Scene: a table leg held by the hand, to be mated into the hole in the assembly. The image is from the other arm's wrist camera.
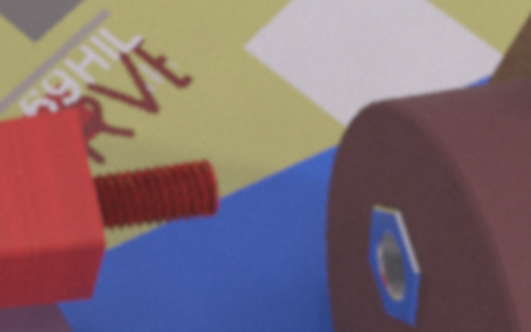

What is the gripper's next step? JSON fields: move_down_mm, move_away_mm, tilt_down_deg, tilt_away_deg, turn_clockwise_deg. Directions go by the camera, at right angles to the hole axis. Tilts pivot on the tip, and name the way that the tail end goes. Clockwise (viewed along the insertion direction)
{"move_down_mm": 17.3, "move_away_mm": -5.3, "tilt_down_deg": 1, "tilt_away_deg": 3, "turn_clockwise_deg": 0}
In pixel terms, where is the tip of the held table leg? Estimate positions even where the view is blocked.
[210, 187]
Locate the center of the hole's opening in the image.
[391, 265]
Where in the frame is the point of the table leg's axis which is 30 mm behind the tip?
[32, 212]
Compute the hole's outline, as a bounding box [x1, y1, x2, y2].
[378, 232, 404, 297]
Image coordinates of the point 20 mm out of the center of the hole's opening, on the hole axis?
[271, 285]
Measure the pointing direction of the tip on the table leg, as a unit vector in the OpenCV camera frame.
[0.98, -0.13, 0.13]
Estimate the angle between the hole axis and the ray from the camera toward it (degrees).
71°
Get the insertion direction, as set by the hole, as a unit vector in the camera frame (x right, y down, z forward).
[0.98, -0.16, 0.08]
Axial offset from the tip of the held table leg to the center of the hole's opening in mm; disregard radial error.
25.8 mm
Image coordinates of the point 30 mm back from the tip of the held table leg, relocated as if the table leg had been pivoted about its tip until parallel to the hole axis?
[32, 216]
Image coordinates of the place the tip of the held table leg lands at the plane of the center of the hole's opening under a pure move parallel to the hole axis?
[361, 163]
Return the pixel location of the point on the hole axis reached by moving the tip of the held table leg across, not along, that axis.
[236, 291]
